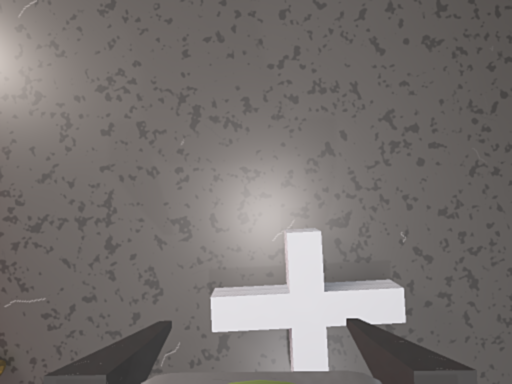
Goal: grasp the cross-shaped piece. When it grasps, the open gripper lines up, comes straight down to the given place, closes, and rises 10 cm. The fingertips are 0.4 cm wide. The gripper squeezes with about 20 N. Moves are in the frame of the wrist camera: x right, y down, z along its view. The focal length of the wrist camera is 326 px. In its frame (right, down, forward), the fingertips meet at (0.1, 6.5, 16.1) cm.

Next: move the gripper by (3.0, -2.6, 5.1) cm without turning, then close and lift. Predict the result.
It's held firmly, and lifts cleanly.
